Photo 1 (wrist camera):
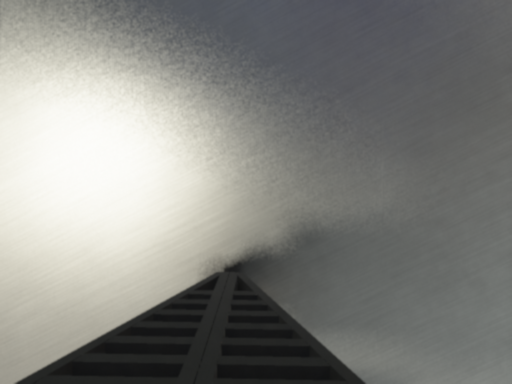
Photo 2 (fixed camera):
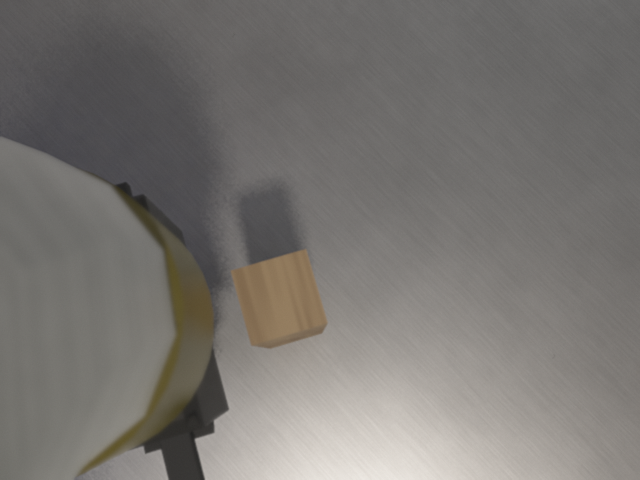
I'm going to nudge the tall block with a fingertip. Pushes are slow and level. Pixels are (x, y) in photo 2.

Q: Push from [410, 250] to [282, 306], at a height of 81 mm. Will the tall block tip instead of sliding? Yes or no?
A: Yes

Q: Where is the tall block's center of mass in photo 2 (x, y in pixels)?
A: [285, 308]
